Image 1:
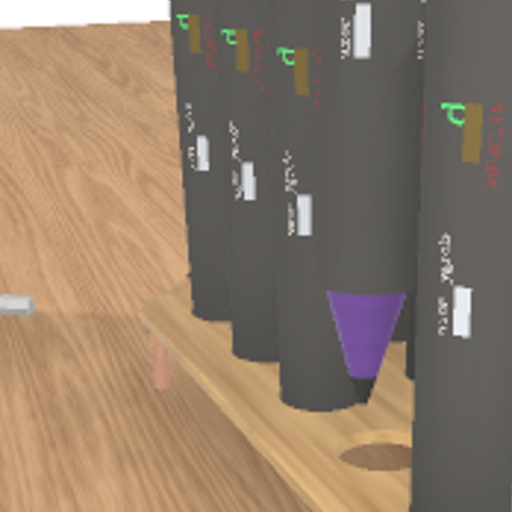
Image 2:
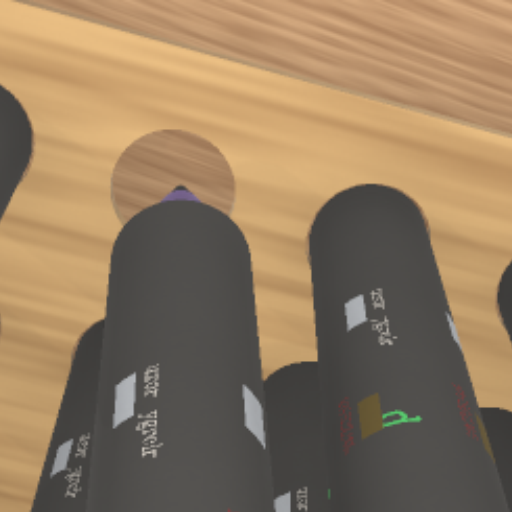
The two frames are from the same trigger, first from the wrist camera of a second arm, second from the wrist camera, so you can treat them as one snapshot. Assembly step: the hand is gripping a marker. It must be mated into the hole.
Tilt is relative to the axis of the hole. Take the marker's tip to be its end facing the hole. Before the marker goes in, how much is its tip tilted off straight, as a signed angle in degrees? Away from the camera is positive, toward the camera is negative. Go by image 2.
-3.7°
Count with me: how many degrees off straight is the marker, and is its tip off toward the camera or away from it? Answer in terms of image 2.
3.7 degrees, toward the camera.
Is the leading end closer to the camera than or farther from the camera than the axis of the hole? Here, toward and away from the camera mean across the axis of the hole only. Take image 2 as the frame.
closer
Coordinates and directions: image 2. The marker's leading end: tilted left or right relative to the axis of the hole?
left
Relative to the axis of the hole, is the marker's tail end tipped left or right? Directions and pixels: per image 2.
right
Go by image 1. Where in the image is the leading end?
(362, 403)
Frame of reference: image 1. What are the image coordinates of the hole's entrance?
(383, 449)
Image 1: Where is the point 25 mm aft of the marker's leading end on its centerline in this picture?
(366, 272)
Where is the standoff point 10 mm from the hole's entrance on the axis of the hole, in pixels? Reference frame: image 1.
(384, 403)
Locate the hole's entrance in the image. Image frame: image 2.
(172, 192)
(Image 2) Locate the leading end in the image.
(180, 191)
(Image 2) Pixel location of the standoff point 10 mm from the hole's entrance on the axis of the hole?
(168, 215)
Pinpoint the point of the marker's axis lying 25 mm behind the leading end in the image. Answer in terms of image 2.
(180, 273)
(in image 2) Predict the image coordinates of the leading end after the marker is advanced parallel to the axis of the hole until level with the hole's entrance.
(184, 166)
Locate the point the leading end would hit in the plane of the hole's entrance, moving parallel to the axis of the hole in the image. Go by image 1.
(362, 452)
